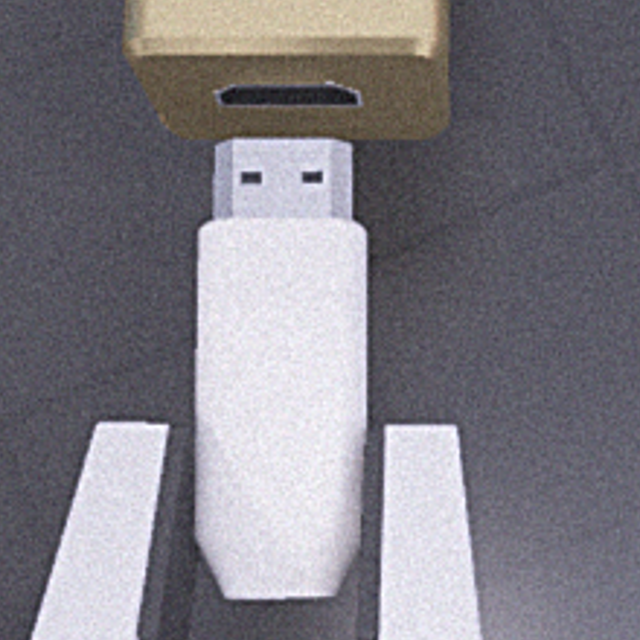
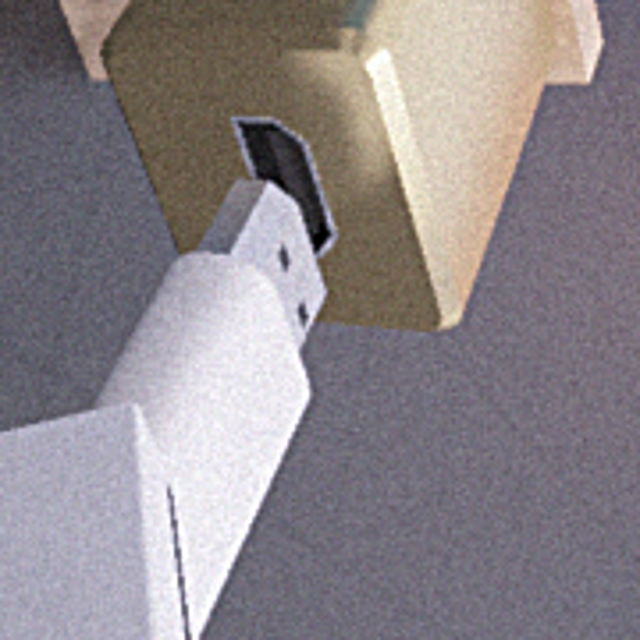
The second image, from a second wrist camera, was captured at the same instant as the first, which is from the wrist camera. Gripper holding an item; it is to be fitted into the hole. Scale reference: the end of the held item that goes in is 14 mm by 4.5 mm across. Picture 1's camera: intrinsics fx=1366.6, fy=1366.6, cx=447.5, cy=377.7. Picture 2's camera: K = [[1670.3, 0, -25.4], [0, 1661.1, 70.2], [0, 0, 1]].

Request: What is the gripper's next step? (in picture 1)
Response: Tilt the item's back end 2° closer to the camera, pivoting on its tip. Shift the item 2.0 mm farther from the camera. Then guide it straight in.
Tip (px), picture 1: (283, 144)
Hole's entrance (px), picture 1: (287, 95)
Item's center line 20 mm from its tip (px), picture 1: (282, 334)
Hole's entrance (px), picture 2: (288, 189)
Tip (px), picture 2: (286, 243)
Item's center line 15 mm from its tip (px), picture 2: (212, 387)
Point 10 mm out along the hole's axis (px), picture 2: (247, 275)
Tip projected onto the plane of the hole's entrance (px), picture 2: (311, 190)
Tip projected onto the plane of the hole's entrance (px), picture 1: (285, 87)
